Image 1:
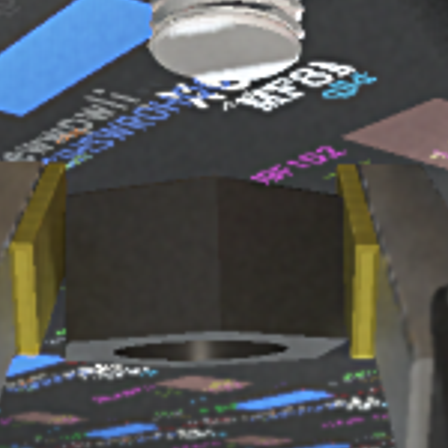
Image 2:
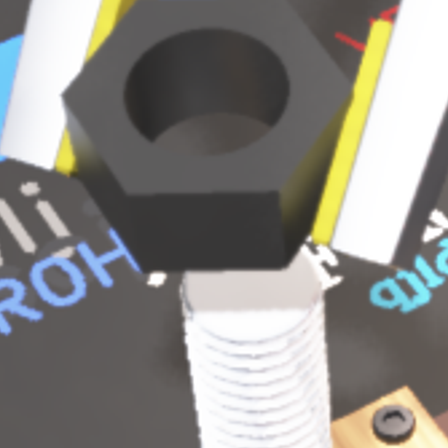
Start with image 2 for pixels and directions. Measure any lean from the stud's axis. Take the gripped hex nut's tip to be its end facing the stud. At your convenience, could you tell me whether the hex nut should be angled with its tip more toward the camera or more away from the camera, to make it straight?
Toward
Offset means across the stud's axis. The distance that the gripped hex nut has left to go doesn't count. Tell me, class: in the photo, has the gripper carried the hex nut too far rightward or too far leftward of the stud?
It has carried it too far leftward.
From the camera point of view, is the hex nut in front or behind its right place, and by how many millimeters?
Behind, 1.3 mm
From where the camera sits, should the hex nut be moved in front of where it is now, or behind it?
in front
